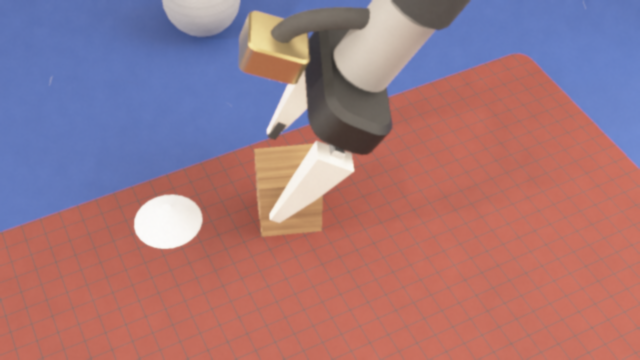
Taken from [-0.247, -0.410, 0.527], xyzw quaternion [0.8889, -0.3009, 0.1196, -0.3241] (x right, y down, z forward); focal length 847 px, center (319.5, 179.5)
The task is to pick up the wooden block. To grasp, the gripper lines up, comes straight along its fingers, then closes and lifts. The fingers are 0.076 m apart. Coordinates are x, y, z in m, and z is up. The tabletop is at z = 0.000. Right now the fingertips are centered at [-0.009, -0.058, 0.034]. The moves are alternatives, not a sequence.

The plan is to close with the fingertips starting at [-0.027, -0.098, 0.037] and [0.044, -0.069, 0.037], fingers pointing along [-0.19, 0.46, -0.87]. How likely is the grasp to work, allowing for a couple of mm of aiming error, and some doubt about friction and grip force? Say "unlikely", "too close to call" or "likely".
unlikely

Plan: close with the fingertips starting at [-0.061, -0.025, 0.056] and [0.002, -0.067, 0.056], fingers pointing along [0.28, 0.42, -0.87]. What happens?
A finger hits the wooden block on the way in.

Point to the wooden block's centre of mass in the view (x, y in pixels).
[288, 190]

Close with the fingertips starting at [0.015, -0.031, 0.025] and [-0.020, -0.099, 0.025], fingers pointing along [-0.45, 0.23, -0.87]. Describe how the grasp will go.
It's held firmly, and lifts cleanly.

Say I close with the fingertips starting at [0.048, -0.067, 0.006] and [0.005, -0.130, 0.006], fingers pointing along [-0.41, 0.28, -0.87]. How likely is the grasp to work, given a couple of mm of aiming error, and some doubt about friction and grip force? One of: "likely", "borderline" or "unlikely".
unlikely

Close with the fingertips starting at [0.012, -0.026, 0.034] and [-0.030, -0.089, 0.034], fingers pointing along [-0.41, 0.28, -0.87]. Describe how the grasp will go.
It's held firmly, and lifts cleanly.

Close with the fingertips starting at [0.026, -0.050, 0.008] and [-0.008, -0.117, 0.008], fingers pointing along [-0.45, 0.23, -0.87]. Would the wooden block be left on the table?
No.

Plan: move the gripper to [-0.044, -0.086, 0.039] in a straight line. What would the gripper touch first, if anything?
The wooden block

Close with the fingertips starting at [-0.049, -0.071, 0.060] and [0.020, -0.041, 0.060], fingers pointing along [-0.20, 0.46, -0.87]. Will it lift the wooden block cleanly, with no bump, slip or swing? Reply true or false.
false

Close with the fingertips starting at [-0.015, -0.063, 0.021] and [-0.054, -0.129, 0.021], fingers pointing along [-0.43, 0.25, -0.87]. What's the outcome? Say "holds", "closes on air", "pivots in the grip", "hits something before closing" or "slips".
hits something before closing

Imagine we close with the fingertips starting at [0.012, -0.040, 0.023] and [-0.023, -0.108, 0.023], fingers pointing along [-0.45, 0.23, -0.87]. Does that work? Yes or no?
Yes

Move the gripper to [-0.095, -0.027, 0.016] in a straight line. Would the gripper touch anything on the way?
No

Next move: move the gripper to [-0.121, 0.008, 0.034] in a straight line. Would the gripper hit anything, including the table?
No.

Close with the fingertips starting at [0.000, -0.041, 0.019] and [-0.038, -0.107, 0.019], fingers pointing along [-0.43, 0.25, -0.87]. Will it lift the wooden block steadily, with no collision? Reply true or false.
true

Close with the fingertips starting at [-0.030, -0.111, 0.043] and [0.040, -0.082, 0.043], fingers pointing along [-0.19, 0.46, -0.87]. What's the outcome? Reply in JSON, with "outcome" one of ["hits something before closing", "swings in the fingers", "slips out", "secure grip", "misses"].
{"outcome": "slips out"}

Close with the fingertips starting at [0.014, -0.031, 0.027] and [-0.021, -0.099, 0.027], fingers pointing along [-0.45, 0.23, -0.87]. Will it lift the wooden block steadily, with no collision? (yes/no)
yes
